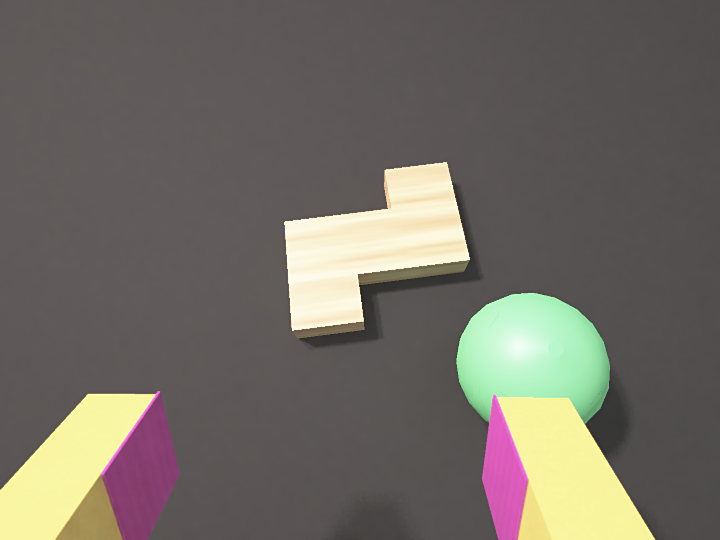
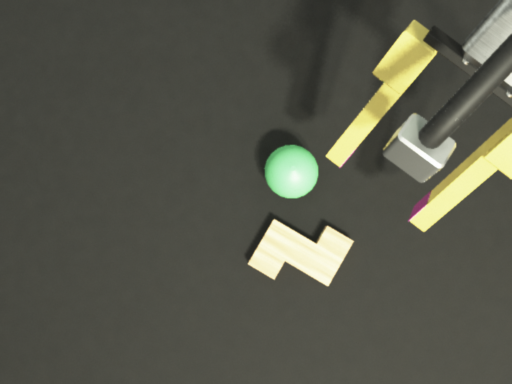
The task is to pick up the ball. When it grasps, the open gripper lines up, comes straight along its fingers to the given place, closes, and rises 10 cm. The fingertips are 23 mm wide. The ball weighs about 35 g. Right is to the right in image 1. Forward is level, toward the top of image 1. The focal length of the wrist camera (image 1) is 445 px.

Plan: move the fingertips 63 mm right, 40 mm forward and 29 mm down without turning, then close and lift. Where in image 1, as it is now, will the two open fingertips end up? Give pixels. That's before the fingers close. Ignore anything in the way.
(436, 295) and (661, 296)

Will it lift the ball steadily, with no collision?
No
